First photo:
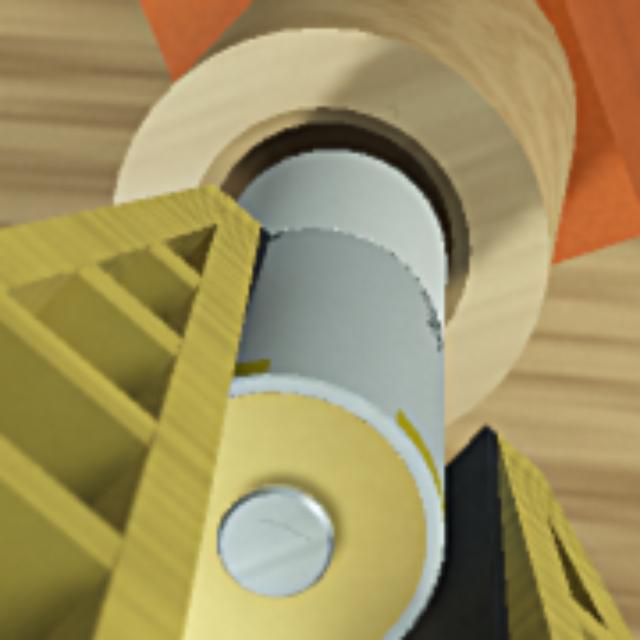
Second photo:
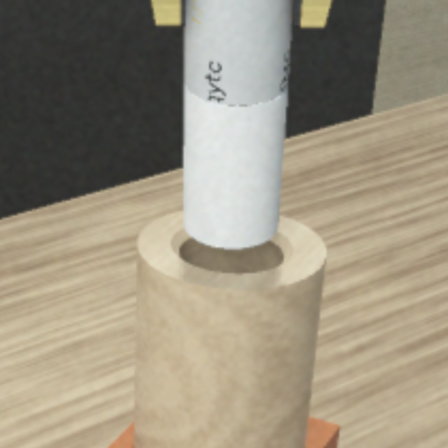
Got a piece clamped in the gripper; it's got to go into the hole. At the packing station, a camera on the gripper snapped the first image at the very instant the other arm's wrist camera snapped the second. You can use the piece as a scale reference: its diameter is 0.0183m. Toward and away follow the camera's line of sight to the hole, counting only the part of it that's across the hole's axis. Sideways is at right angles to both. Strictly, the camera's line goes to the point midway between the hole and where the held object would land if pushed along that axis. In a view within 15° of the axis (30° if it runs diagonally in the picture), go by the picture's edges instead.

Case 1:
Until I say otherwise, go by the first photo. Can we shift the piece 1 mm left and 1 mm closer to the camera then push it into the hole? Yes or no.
No. That move goes the wrong way. Tilt the piece's tail end 3° left and 6° farther from the camera, pivoting on its leading end. Move the piece 1 mm left and 1 mm farther from the camera. Then push it straight in.
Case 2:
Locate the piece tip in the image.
(332, 260)
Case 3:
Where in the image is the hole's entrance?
(327, 247)
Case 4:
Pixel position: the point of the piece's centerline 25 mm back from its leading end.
(316, 342)
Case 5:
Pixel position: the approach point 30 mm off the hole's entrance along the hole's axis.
(265, 368)
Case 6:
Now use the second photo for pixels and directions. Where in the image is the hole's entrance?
(232, 245)
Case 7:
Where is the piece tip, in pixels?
(230, 224)
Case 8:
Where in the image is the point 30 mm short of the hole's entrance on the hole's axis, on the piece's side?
(241, 93)
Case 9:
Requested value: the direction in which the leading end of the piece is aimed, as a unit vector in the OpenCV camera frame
[-0.02, 0.73, 0.68]
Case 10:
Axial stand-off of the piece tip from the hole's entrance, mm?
5 mm
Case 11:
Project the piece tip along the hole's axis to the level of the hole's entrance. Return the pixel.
(229, 248)
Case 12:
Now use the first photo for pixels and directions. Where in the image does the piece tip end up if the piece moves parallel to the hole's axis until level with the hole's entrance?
(341, 242)
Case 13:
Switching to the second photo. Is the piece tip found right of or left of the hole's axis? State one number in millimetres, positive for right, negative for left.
-1
